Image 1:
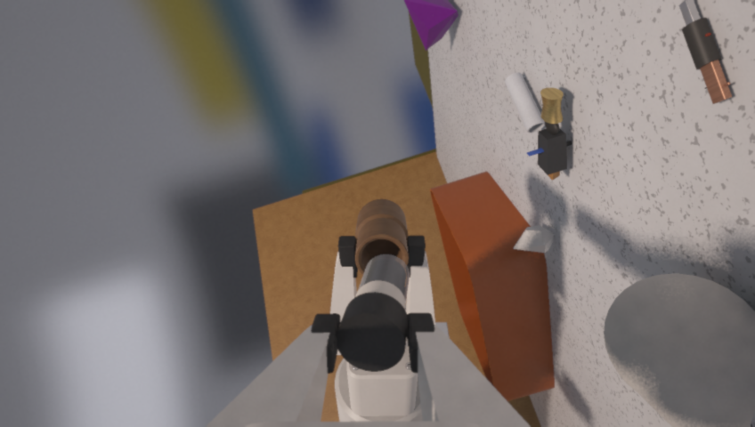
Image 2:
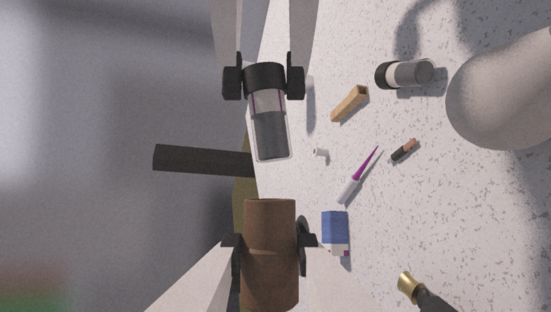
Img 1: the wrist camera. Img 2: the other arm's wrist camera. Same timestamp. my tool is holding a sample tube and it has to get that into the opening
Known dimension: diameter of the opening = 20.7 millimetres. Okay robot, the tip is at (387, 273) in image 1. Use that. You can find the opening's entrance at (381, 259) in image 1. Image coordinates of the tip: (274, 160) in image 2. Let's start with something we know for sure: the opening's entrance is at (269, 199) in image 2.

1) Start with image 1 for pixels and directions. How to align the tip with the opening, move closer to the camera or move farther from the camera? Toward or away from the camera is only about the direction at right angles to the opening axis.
Farther
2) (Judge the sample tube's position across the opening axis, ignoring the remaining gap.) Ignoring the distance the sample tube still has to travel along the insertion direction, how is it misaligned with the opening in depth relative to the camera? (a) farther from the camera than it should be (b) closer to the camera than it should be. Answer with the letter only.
b
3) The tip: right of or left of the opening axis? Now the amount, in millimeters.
2.5 mm right
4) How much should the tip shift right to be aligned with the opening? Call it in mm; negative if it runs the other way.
-2.5
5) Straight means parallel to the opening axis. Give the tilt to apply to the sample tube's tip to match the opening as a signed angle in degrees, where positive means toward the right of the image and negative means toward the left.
-7.7°
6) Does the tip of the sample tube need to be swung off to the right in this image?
No.
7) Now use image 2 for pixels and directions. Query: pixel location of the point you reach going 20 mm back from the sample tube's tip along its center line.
(269, 123)
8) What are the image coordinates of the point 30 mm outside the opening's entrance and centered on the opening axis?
(269, 142)
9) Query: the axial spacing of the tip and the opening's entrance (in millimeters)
20.7
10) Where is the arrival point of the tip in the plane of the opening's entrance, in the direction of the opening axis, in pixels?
(274, 199)
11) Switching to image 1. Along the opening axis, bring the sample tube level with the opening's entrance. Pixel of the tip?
(386, 253)
